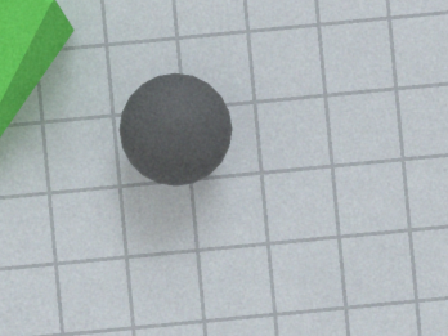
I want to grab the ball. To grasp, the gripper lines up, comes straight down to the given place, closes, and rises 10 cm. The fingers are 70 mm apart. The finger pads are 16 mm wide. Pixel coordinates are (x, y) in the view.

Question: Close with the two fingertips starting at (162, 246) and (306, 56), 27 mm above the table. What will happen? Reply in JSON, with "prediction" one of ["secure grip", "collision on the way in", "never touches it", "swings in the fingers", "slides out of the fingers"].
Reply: {"prediction": "slides out of the fingers"}
